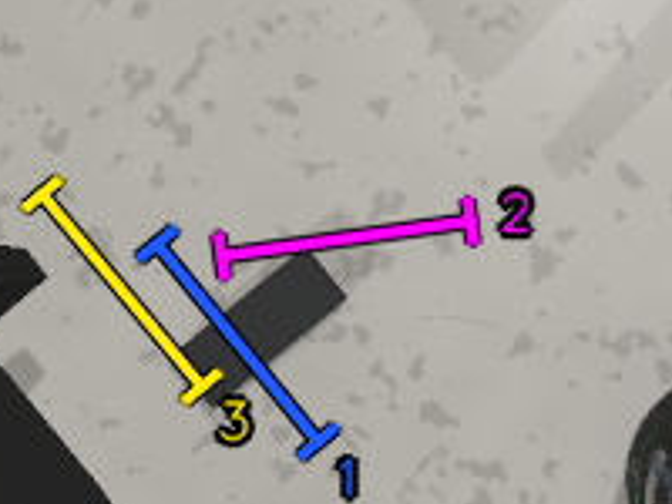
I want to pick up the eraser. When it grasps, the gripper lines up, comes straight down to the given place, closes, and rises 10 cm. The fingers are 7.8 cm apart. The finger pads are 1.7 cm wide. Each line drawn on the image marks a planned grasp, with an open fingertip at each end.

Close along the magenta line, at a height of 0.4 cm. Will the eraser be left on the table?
Yes
